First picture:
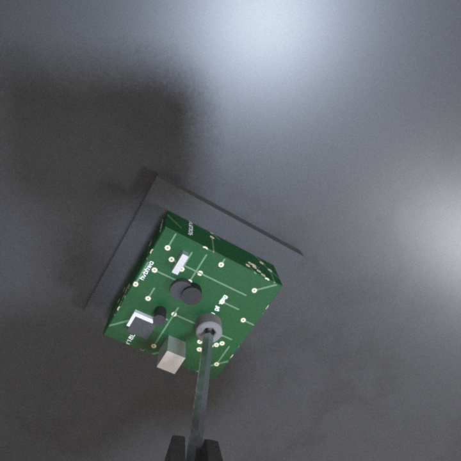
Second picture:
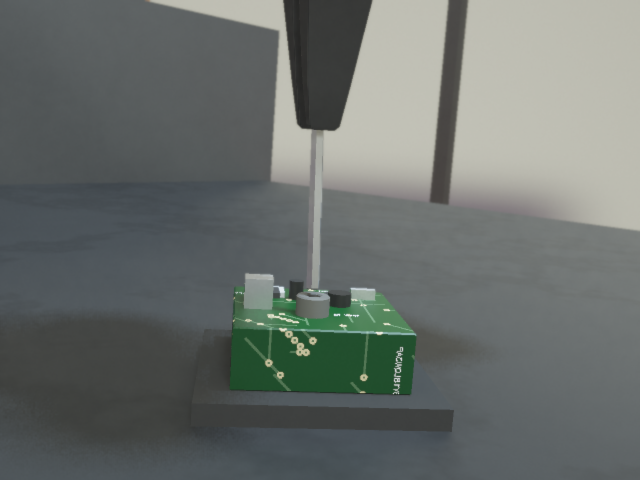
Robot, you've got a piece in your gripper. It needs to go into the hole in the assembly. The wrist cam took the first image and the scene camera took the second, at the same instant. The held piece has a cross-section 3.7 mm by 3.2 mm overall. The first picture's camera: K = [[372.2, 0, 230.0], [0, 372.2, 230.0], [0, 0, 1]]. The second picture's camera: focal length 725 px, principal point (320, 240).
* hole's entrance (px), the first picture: (209, 333)
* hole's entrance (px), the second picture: (313, 295)
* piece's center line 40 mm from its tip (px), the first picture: (196, 435)
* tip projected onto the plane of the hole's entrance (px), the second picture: (312, 294)
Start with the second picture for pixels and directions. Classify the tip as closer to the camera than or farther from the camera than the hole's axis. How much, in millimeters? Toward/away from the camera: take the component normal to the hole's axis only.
0 mm
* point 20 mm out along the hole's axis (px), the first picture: (211, 374)
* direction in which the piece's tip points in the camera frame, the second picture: [-0.03, 1.00, 0.04]
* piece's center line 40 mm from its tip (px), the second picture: (317, 143)
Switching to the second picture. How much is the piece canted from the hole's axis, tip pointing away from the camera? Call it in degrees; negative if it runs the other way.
-6
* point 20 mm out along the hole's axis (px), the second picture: (318, 223)
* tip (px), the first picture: (208, 336)
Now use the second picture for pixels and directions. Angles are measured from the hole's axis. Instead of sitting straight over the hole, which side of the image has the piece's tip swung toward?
Right
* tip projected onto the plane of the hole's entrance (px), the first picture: (208, 333)
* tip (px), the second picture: (312, 288)
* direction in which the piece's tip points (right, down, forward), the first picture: [0.02, -0.34, 0.94]
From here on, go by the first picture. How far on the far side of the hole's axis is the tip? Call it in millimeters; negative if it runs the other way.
0
